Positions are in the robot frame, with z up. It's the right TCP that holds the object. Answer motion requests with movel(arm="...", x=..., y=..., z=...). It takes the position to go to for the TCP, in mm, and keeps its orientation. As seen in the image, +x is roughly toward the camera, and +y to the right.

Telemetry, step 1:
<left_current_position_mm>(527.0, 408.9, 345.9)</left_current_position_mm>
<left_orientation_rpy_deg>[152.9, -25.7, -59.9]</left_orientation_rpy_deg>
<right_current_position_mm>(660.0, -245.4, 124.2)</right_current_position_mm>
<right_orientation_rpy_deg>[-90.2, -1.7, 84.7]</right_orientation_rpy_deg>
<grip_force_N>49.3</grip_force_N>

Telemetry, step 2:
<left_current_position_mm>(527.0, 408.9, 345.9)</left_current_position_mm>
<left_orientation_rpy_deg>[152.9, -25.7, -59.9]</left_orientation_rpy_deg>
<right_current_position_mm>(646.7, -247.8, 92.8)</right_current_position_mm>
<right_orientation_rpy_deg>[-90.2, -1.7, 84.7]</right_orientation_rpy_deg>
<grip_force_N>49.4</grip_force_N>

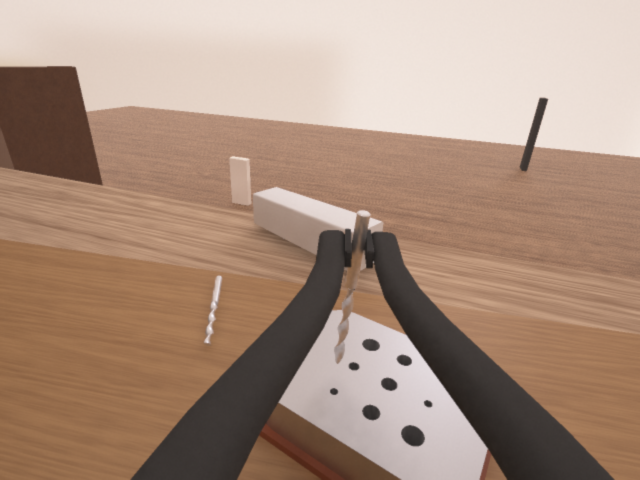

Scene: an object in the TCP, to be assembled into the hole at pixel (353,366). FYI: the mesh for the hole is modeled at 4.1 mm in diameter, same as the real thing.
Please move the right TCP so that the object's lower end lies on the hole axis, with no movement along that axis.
movel(arm="right", x=642.5, y=-241.0, z=92.8)
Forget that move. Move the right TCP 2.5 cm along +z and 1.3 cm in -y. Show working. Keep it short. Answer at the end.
Now at (646.7, -247.8, 92.8)
Move by (0.0, -13.0, 25.0)
x: 646.7 + 0.0 = 646.7
y: -247.8 - 13.0 = -260.8
z: 92.8 + 25.0 = 117.8
Answer: movel(arm="right", x=646.7, y=-260.8, z=117.8)
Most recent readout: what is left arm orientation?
[152.9, -25.7, -59.9]
